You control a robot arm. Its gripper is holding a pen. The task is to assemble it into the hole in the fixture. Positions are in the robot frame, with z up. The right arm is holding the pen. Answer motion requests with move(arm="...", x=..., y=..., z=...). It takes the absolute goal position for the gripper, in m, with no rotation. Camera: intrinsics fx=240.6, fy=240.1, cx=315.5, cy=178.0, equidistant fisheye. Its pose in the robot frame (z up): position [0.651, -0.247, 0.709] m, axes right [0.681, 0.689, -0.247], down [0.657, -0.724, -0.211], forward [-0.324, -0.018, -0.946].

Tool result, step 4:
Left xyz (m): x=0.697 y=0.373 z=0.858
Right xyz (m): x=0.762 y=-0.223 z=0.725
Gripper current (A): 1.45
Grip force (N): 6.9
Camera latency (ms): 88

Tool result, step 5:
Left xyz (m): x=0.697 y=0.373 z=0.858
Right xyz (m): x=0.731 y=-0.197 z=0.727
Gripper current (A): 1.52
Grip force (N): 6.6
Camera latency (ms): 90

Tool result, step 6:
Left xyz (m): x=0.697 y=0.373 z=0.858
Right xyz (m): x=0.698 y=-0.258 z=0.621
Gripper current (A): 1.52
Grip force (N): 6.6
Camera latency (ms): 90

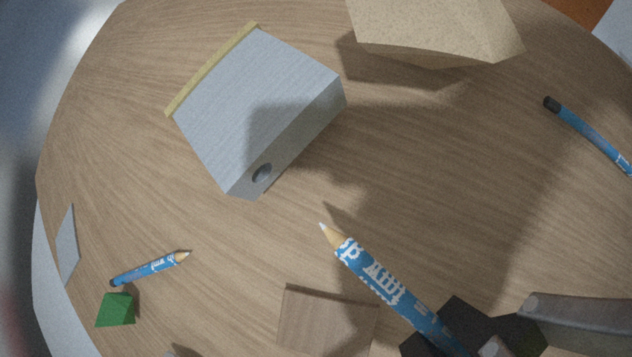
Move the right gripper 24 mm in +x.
move(arm="right", x=0.722, y=-0.258, z=0.621)
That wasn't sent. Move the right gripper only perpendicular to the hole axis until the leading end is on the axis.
move(arm="right", x=0.698, y=-0.262, z=0.617)
